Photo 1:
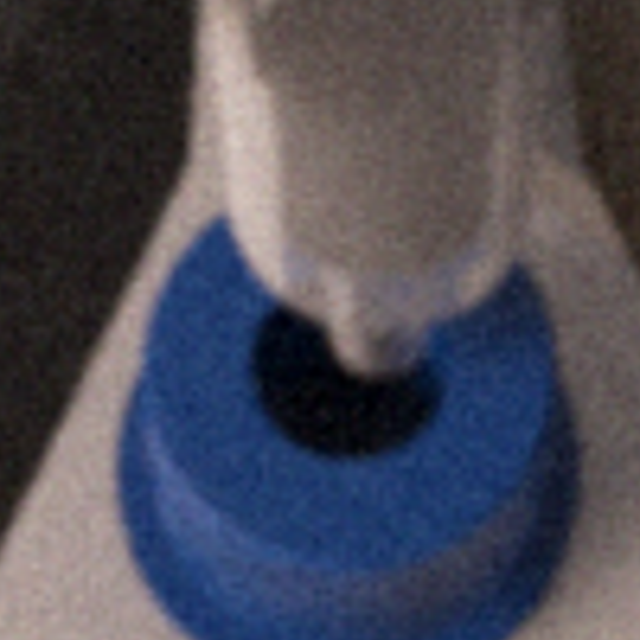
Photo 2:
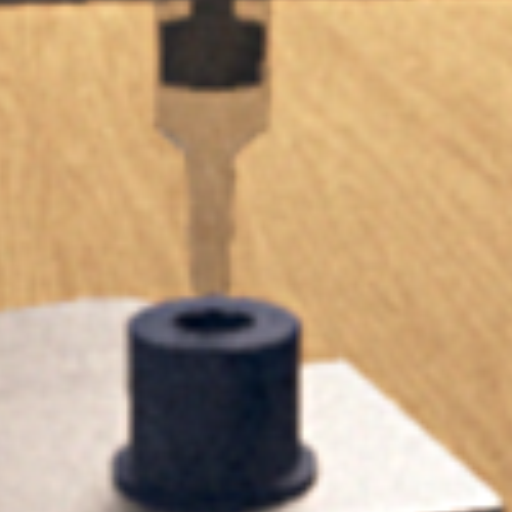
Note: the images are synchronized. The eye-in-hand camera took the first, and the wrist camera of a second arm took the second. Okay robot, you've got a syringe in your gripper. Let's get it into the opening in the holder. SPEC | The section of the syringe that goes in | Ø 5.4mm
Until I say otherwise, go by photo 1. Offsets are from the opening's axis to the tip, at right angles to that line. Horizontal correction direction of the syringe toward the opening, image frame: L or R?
L
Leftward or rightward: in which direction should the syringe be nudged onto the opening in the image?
Leftward
